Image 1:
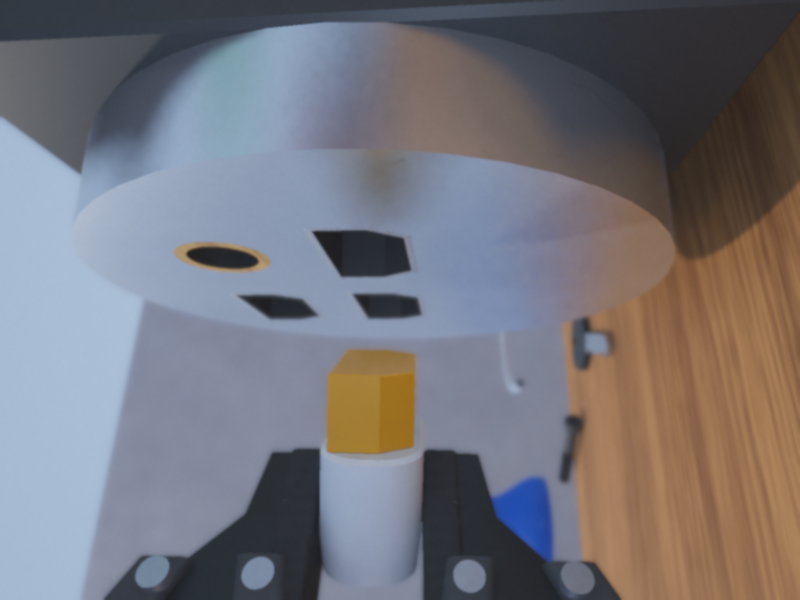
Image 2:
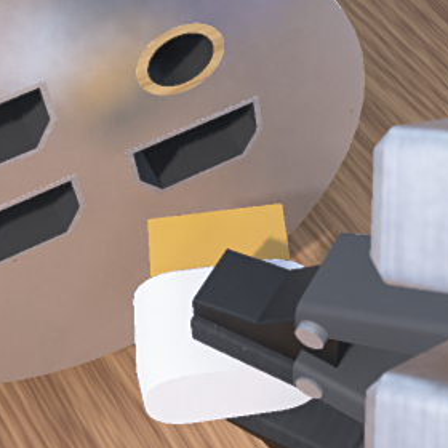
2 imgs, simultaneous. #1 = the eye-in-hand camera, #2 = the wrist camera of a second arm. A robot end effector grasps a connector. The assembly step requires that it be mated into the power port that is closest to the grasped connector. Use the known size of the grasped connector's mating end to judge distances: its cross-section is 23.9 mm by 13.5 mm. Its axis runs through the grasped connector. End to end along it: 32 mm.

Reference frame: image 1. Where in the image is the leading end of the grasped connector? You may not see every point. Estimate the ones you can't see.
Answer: (377, 360)
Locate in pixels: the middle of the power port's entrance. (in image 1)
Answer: (367, 256)
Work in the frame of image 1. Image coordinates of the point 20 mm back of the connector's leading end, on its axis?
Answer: (375, 472)
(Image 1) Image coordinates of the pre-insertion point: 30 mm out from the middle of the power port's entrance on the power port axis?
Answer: (362, 431)
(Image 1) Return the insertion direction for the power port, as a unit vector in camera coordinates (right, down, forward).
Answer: [0.01, -0.96, 0.26]
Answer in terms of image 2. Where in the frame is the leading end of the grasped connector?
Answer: (217, 232)
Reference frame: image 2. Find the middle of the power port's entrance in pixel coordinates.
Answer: (198, 149)
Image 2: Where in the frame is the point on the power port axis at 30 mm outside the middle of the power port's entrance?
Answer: (267, 267)
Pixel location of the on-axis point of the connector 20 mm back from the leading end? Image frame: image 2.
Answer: (226, 327)
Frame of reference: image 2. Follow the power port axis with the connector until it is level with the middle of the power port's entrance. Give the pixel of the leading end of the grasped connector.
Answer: (178, 163)
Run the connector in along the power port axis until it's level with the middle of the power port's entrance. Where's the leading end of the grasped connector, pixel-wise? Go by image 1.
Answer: (379, 263)
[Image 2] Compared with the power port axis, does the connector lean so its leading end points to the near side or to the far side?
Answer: Far side
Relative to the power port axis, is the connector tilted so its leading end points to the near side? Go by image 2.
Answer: No
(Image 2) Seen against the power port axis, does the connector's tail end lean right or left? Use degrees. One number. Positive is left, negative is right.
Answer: 19
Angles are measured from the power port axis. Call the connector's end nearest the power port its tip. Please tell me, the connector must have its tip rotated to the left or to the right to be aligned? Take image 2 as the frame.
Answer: To the left.
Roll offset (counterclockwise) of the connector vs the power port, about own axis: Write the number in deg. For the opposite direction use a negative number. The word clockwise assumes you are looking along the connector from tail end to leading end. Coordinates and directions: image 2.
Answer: -4
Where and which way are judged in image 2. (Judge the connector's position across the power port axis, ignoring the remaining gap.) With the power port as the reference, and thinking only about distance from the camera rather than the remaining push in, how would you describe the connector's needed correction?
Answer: Closer to the camera
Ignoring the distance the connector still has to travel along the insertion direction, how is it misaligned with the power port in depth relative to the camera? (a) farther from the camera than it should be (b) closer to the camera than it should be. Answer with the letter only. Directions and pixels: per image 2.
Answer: a
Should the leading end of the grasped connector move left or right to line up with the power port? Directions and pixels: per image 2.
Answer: Right
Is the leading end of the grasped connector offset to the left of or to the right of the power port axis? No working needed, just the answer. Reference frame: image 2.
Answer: Left
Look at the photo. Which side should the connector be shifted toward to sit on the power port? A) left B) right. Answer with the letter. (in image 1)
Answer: A
